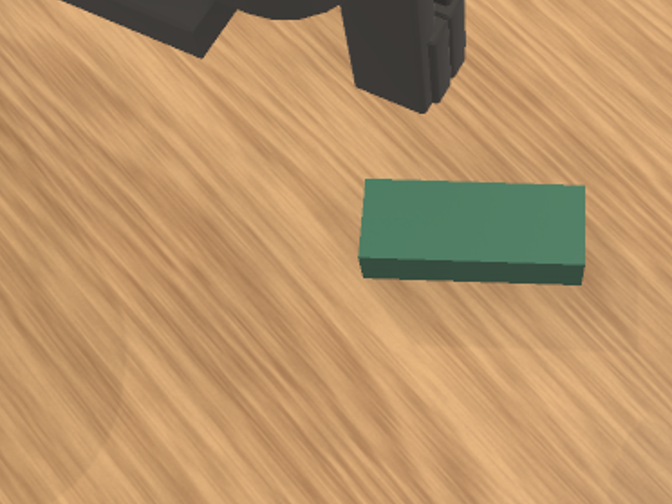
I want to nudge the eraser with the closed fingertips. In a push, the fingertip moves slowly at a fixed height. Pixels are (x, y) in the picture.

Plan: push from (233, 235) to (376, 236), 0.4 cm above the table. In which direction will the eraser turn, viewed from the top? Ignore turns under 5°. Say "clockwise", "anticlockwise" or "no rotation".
no rotation

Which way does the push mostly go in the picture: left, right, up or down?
right
